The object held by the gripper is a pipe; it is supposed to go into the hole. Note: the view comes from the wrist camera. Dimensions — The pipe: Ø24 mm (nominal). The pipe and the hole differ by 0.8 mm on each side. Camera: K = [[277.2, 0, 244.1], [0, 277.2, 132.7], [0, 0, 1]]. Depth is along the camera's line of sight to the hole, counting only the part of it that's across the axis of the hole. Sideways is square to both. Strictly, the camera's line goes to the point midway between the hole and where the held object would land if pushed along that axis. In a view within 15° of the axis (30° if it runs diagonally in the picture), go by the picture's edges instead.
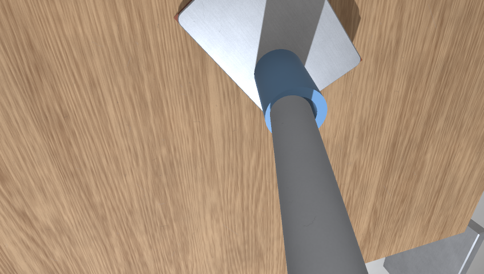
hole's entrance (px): (296, 115)
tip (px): (290, 113)
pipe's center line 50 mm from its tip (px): (304, 175)
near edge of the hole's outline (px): (289, 98)
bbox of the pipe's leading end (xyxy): [269, 95, 311, 130]
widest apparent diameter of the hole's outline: 43 px
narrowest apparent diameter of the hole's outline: 34 px
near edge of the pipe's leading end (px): (283, 96)
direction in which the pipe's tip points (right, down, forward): [0.01, -0.60, 0.80]
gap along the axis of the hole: 4.6 mm
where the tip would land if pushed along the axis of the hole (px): (288, 109)
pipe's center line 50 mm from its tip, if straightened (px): (315, 176)
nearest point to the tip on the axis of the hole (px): (297, 119)
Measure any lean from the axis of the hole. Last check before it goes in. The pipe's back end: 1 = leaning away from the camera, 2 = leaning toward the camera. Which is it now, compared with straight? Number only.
2
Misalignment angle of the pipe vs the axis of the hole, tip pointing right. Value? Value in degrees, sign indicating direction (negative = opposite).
5
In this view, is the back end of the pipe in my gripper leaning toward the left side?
Yes
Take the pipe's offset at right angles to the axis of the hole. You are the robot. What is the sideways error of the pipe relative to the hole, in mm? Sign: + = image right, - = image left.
-2.6 mm
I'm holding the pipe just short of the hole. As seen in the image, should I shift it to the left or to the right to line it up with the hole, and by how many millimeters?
To the right, 2.6 mm
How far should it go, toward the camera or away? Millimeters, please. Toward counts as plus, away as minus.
-6.0 mm
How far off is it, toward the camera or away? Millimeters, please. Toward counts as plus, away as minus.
+6.0 mm
